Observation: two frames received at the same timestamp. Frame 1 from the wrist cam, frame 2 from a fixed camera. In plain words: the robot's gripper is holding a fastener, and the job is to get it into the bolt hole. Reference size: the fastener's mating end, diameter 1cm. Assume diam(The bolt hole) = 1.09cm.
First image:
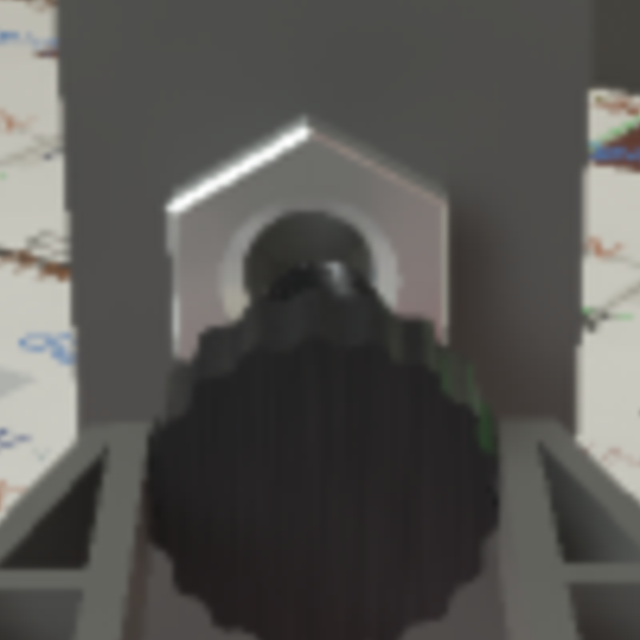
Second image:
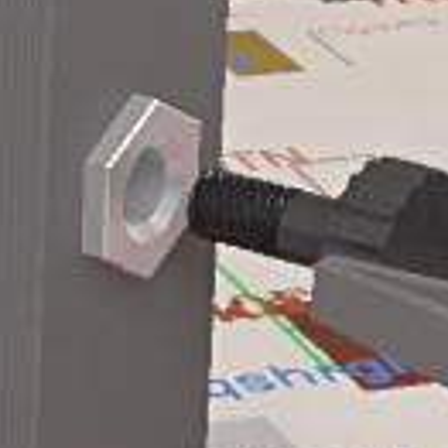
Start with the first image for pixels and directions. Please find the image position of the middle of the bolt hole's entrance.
[309, 281]

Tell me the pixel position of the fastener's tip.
[321, 317]

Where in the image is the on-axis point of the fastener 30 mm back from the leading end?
[322, 478]

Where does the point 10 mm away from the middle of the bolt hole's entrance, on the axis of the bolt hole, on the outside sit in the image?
[309, 328]

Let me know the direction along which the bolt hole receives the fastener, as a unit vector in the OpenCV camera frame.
[0.01, -0.46, 0.89]

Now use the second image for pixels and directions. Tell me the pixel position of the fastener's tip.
[205, 201]

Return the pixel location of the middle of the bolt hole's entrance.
[153, 190]

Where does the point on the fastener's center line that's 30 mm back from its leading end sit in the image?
[399, 254]

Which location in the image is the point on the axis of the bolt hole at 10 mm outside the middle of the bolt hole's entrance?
[216, 207]

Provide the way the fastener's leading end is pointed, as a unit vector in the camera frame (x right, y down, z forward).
[-0.85, -0.20, 0.48]

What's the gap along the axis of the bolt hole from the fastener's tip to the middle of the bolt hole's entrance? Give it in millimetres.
7.5 mm

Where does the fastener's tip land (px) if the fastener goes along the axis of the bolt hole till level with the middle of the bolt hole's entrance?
[157, 188]

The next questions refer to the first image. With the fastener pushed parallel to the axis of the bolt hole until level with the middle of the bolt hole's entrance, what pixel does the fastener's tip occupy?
[321, 282]
